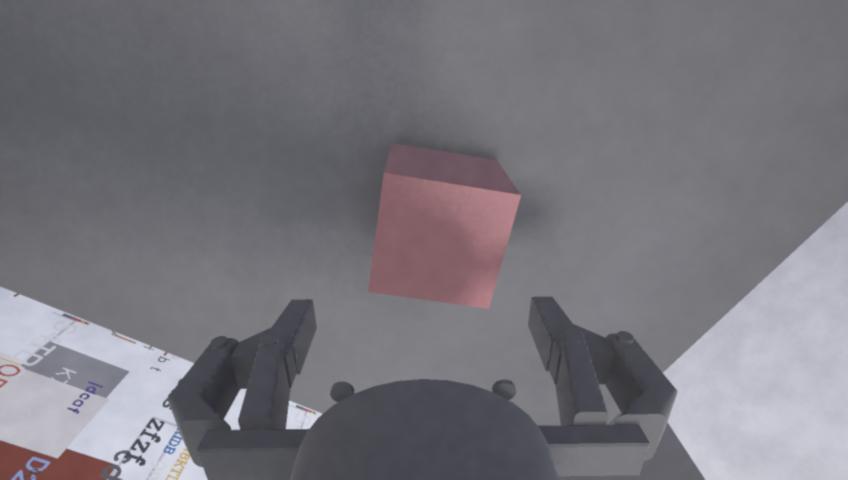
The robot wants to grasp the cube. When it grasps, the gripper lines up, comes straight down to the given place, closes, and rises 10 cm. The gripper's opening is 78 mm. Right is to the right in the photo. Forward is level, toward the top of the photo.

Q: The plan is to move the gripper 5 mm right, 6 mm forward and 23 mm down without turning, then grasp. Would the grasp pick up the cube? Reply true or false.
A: false

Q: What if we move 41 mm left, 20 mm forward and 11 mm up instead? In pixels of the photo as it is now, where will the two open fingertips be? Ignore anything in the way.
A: (170, 280) and (415, 277)

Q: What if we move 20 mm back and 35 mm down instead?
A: (337, 305) and (506, 303)

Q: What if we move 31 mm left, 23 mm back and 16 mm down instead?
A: (257, 336) and (442, 333)

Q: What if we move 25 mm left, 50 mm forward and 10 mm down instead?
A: (231, 172) and (465, 169)
